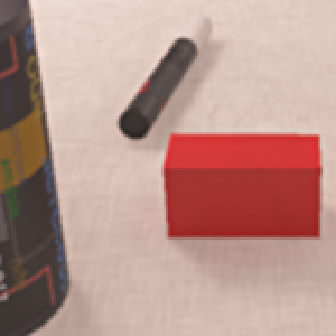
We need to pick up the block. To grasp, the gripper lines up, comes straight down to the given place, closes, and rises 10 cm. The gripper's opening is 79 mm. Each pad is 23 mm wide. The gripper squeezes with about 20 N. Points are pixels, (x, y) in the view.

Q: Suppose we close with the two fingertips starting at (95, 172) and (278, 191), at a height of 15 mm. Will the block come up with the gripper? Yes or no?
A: No
